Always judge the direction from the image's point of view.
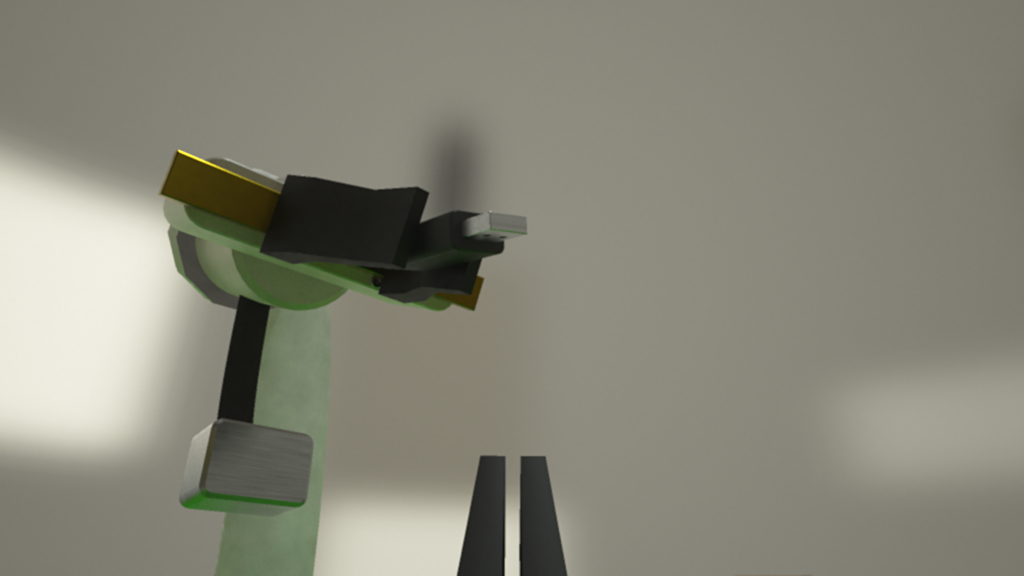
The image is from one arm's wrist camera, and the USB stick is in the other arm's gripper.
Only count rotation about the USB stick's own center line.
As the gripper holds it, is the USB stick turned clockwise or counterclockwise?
Counterclockwise
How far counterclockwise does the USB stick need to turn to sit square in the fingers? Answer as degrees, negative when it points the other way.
-16
